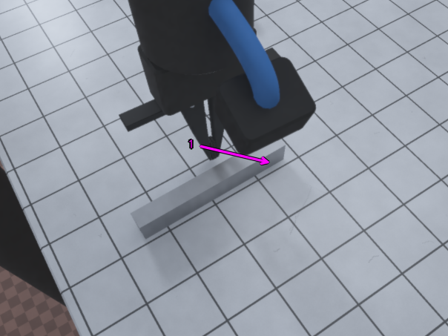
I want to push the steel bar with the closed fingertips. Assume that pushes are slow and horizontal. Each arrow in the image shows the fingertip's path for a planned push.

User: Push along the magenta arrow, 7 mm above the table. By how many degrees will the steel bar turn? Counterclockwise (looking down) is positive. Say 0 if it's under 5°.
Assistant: -12
